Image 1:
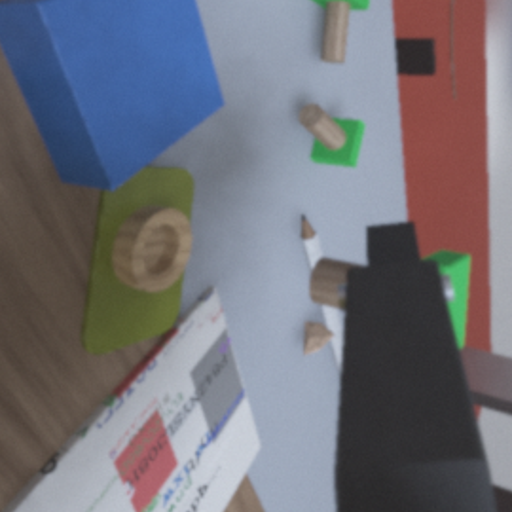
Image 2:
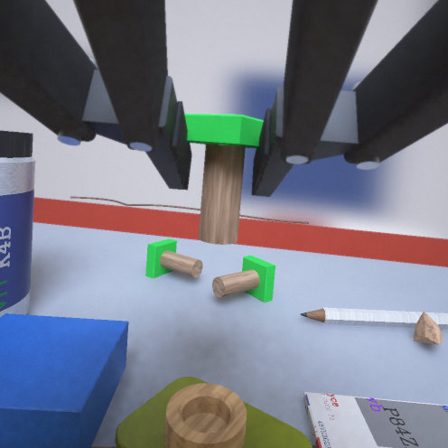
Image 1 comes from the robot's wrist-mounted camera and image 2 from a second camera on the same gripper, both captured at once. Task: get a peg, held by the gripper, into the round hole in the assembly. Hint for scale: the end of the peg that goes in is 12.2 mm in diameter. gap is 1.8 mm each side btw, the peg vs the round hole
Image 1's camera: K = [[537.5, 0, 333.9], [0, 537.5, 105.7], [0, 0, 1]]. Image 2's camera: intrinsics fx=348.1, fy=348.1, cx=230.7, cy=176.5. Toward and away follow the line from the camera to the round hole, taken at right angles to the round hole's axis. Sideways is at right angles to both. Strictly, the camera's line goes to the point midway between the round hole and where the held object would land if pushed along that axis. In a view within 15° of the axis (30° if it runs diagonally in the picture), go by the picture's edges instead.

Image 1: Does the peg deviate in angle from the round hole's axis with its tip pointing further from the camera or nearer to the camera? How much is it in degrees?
0°
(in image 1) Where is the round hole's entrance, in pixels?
[164, 249]
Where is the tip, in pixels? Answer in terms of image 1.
[319, 279]
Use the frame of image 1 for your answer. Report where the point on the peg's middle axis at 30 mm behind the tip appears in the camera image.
[427, 303]
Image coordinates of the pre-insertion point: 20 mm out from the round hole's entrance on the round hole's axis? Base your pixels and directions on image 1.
[214, 261]
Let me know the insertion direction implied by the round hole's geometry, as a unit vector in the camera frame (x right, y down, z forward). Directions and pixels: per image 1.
[-0.89, -0.05, 0.45]
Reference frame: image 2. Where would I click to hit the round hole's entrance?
[206, 410]
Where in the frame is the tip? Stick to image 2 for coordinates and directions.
[217, 239]
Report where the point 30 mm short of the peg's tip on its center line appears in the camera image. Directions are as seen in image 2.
[225, 142]
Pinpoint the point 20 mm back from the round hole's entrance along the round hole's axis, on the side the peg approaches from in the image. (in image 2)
[211, 350]
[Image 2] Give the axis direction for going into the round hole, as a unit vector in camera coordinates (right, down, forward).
[-0.08, 0.99, 0.07]
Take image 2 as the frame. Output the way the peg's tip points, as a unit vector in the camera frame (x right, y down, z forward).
[-0.08, 0.99, 0.07]
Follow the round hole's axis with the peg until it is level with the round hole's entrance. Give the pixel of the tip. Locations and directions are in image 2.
[203, 408]
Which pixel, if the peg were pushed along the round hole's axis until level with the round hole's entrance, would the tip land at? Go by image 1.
[165, 245]
